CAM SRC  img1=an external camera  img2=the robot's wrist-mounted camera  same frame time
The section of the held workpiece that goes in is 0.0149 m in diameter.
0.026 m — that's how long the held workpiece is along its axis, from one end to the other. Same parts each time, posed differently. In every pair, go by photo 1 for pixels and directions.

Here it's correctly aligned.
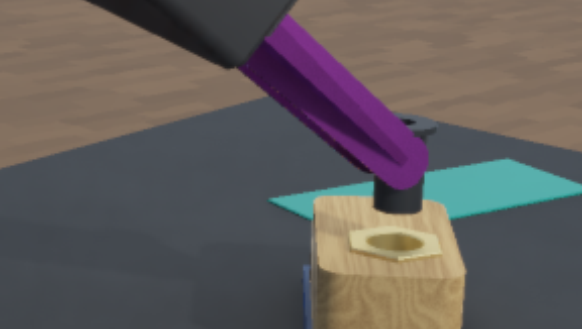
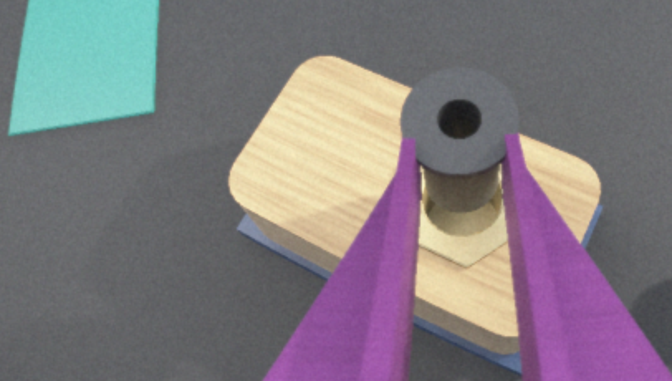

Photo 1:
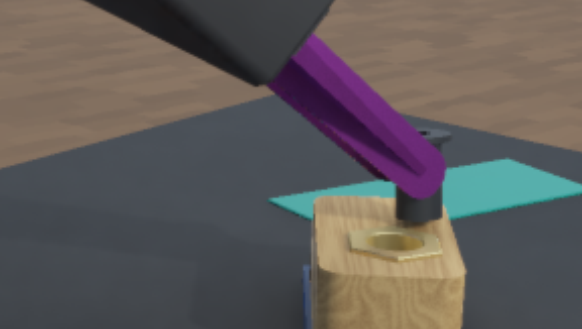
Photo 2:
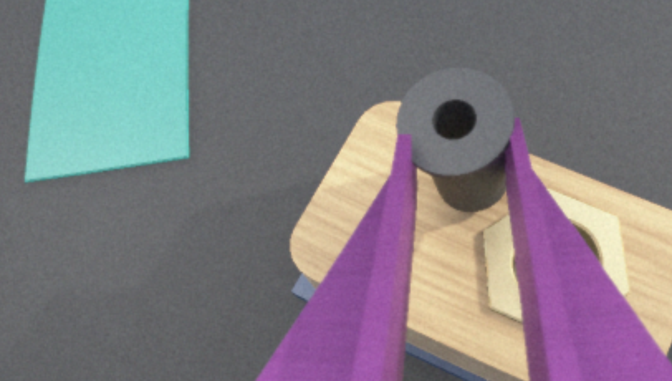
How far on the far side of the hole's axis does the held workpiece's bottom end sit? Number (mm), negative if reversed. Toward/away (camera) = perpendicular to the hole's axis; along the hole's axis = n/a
22.9
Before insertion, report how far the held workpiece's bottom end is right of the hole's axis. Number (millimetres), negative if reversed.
6.7
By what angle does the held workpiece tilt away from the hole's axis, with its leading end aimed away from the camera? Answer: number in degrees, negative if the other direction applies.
-6
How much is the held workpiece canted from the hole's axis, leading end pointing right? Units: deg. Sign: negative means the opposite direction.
4
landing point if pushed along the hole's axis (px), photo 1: (418, 220)
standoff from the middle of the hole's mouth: 1.0 mm

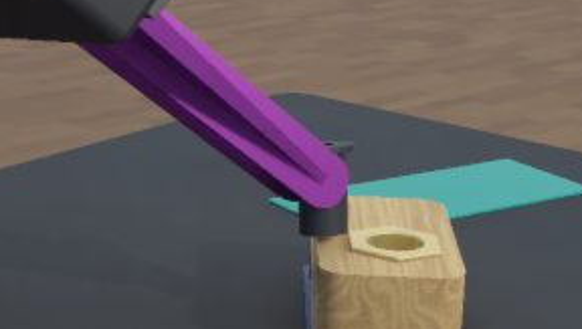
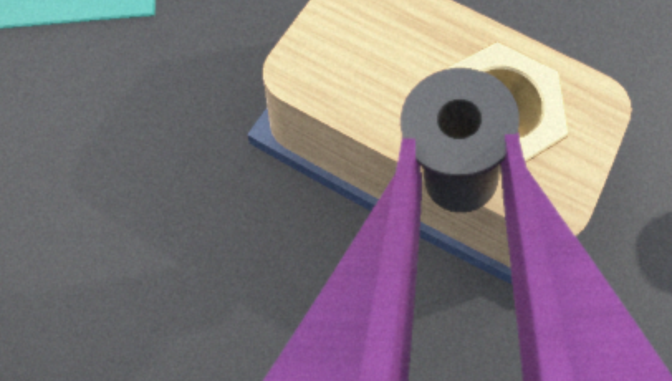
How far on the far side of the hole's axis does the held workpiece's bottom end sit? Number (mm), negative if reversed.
-0.9
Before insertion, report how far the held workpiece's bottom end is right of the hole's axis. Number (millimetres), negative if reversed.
-21.3
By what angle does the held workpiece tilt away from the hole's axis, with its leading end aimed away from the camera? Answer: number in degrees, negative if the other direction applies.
-9
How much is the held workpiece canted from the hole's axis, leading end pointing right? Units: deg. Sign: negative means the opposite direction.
6
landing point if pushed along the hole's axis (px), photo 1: (323, 237)
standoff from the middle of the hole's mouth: 1.5 mm
